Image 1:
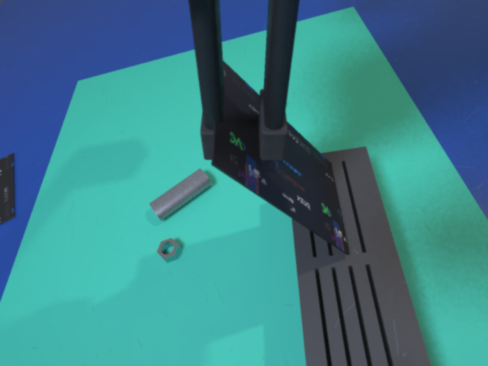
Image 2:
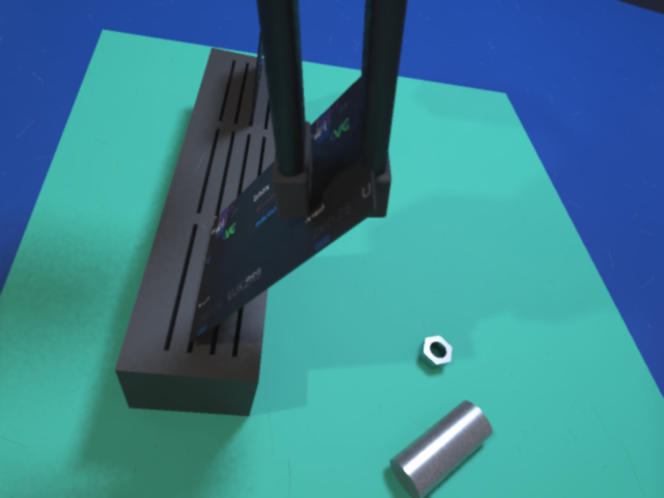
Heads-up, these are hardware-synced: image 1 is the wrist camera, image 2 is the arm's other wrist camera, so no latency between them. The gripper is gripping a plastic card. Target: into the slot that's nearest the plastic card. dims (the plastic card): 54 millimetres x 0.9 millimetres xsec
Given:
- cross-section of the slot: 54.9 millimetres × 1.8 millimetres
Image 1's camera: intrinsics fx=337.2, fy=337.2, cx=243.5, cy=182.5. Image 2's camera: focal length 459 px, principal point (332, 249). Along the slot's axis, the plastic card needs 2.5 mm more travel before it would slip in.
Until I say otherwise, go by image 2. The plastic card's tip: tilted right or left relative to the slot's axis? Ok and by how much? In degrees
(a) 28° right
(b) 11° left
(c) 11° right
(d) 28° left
d

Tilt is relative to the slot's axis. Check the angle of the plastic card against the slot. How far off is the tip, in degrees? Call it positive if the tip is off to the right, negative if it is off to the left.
-28°

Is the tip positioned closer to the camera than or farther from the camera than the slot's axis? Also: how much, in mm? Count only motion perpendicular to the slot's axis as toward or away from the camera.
farther, 2 mm

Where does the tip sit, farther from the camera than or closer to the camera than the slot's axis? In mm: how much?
farther, 2 mm

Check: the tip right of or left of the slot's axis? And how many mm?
0 mm

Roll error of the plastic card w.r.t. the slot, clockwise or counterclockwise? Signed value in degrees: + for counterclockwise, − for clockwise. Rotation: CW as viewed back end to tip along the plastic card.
0

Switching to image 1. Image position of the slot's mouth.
(337, 204)

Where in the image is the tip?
(338, 204)

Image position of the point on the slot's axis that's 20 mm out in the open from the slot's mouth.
(337, 180)

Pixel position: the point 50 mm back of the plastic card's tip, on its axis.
(278, 155)

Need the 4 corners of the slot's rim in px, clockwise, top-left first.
(328, 163), (331, 163), (349, 252), (345, 253)

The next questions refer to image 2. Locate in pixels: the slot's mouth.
(203, 283)

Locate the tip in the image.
(204, 275)

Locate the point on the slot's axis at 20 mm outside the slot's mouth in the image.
(203, 251)

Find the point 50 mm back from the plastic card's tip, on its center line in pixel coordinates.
(285, 204)

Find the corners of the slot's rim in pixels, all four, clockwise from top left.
(212, 227), (216, 227), (192, 351), (186, 350)

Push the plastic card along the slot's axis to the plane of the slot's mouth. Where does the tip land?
(204, 279)

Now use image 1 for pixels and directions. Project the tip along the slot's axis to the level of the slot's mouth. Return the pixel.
(338, 207)
